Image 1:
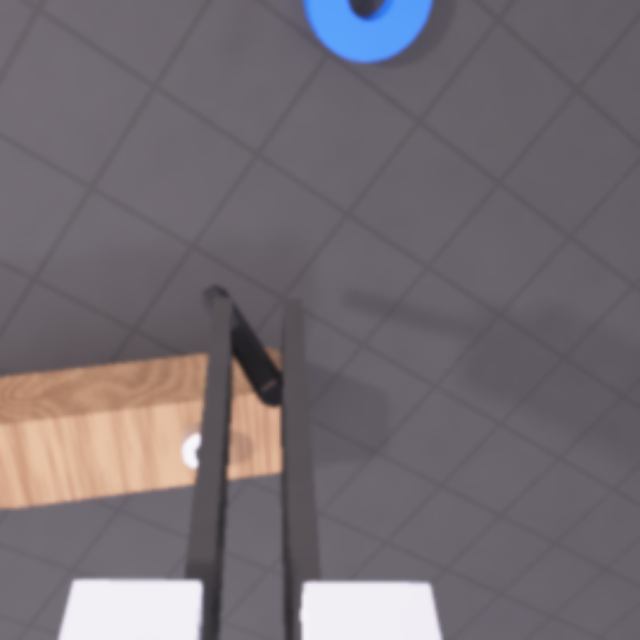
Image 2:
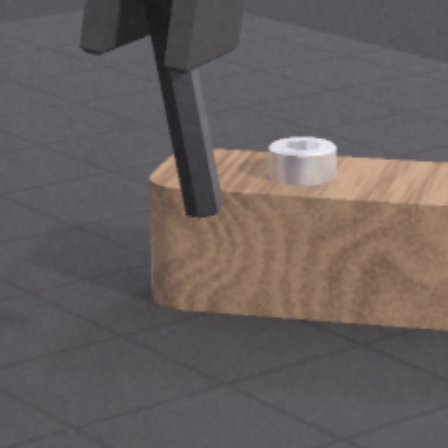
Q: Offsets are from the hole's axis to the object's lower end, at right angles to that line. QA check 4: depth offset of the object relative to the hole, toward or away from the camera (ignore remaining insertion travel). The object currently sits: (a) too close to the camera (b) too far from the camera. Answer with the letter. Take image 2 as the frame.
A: a
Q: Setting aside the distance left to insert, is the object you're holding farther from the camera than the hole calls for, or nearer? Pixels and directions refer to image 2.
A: Nearer
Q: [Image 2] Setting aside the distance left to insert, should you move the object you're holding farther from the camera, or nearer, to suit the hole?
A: Farther
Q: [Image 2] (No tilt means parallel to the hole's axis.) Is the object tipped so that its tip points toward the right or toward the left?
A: Its tip points toward the right.
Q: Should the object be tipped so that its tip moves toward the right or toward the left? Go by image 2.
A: Its tip should move toward the left.
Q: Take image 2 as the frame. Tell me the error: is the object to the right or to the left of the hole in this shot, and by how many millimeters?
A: To the left, 15 millimeters
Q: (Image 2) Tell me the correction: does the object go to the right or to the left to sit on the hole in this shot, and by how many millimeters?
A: To the right, 15 millimeters
